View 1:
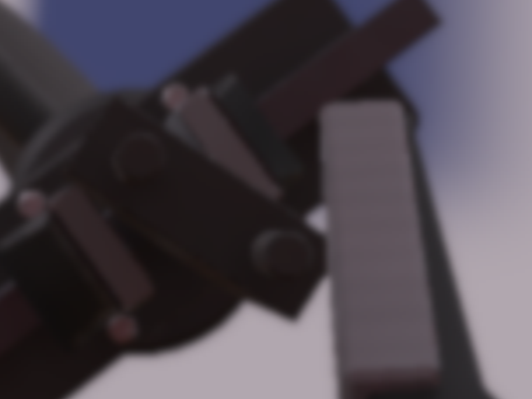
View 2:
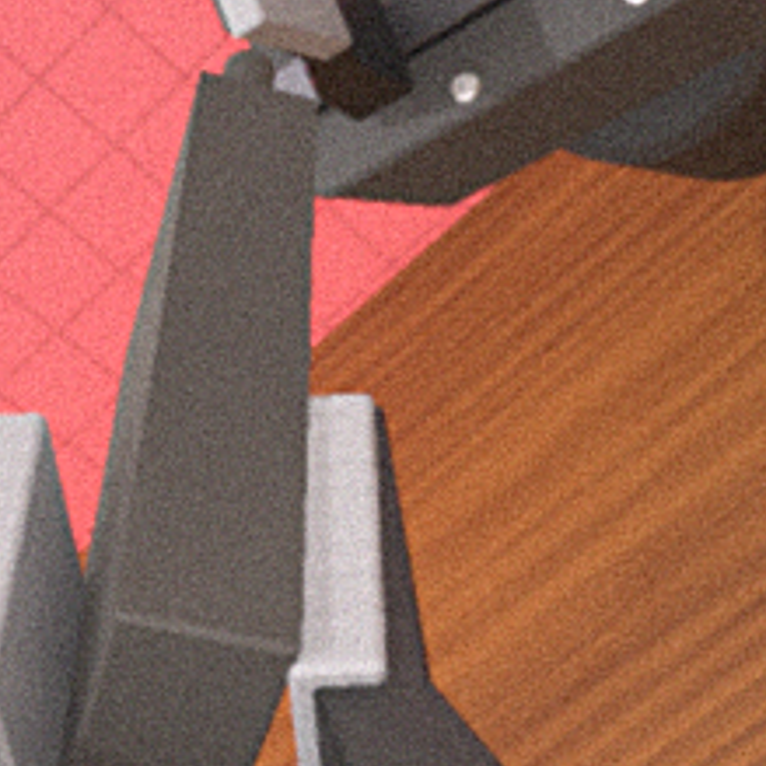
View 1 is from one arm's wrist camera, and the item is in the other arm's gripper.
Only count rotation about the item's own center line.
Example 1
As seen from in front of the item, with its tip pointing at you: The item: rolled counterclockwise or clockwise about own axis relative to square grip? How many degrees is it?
Counterclockwise, 19.8 degrees
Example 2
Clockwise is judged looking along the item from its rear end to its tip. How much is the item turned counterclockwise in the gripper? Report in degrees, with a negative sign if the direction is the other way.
-19.8
